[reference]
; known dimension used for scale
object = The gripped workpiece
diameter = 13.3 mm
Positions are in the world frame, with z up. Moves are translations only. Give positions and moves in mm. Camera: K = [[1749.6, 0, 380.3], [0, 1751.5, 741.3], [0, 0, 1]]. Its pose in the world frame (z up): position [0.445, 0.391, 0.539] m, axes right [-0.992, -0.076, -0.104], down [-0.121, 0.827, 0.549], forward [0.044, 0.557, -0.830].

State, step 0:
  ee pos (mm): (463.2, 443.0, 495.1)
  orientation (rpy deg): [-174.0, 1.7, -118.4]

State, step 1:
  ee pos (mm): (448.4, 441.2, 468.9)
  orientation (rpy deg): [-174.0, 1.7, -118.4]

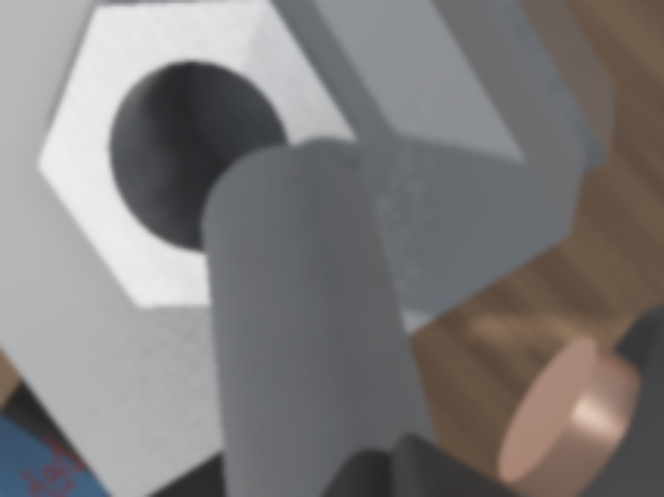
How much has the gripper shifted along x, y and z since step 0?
(-14.8, -1.8, -26.2)
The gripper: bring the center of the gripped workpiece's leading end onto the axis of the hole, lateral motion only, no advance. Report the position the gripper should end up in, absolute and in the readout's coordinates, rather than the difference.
(456.1, 437.3, 468.3)
